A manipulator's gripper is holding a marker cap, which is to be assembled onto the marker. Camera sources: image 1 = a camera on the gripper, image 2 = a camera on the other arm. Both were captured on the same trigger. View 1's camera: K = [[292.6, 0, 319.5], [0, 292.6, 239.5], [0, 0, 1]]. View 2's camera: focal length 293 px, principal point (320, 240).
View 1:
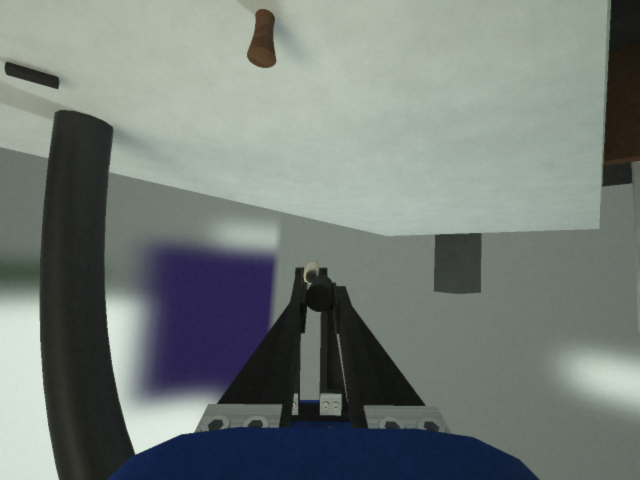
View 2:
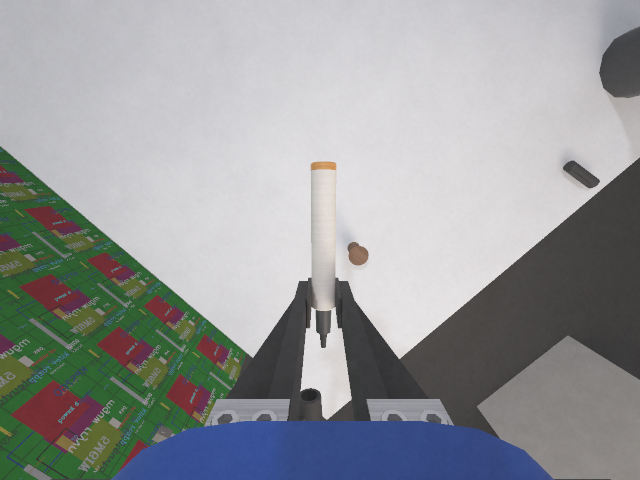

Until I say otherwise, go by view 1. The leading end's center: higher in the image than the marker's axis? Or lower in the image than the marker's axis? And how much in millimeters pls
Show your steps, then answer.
Leading end at (322, 285), marker at (310, 279)
Gap along the axis ≈ 30.4 mm
Pushed straight on, it lands at (321, 279)
Its miss has a component of 0.1 px up in the image
Scale that way ≈ 1.32 px/mm
Offset = 0.1 / 1.32 = 0.1 mm
=> 0.1 mm higher

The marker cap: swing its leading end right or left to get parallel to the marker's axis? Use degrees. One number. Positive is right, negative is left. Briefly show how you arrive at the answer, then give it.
Leading end at (322, 285)
30 mm back along its center line: (319, 293)
If it were straight, that would be at (323, 293)
The difference has a component of 3.0 px left
At about 1.81 px/mm, that's 3.0 / 1.81 = 1.7 mm
Its rear end leans asin(1.7 / 30) = 3° that way, so its leading end points right
=> -3
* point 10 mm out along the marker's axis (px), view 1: (310, 281)
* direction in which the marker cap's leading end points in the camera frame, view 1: [0.05, 0.00, 1.00]
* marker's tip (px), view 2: (323, 347)
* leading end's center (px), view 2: (309, 395)
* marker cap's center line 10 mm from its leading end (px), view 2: (310, 410)
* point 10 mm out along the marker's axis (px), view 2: (323, 363)
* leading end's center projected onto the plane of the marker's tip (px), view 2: (309, 346)
